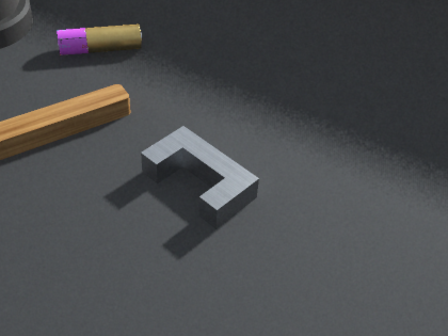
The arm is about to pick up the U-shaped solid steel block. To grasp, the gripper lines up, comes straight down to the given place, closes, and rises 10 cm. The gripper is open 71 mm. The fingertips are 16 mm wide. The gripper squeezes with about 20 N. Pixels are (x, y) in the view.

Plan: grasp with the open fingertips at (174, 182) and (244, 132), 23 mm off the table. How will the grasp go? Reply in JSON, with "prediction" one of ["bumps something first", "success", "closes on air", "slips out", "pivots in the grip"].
{"prediction": "closes on air"}
